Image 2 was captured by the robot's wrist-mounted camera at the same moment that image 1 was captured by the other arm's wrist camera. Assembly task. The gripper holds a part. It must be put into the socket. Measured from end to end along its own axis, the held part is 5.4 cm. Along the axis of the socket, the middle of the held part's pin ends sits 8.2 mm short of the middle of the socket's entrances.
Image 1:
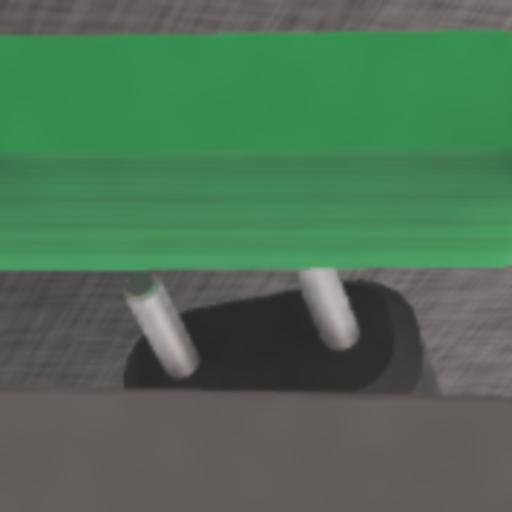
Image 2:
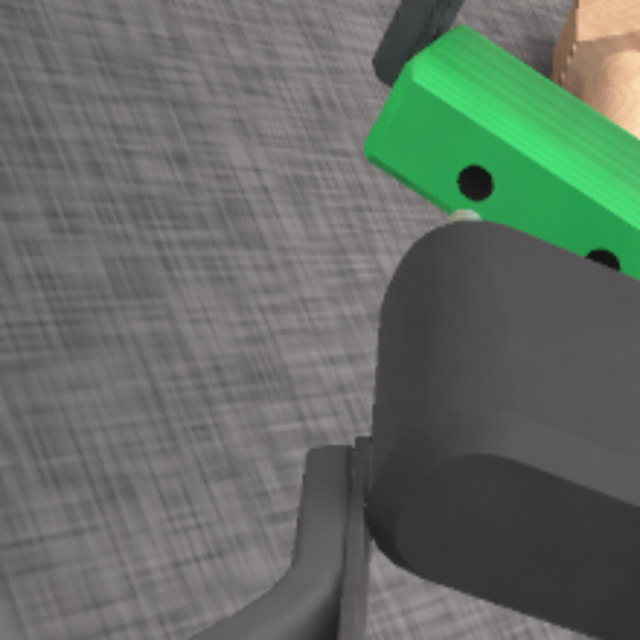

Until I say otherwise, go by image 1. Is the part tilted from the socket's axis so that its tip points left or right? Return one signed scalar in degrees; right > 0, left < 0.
-20
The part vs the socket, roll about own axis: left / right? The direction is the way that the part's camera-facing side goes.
Left
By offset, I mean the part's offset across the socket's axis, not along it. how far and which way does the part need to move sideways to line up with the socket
2 mm left
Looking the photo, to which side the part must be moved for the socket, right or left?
Left
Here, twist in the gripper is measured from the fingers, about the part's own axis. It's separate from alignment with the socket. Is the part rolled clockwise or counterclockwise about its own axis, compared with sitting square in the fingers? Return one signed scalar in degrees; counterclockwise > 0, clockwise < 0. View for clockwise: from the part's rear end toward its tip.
-26
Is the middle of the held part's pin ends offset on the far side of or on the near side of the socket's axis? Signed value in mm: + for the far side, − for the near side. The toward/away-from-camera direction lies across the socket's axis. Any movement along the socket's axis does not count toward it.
0
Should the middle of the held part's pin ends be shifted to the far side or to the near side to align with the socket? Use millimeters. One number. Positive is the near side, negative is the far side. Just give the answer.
0
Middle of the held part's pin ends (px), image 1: (221, 268)
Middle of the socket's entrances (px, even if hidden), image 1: (208, 214)
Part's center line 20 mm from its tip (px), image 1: (271, 373)
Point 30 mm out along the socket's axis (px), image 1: (198, 376)
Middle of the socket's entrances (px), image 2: (538, 224)
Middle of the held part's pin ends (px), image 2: (535, 252)
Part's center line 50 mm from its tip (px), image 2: (562, 523)
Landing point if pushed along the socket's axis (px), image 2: (552, 228)
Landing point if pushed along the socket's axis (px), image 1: (225, 219)
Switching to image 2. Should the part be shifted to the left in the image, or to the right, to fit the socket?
It should be shifted to the left.
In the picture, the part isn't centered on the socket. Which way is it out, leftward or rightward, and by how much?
Rightward, 2 mm
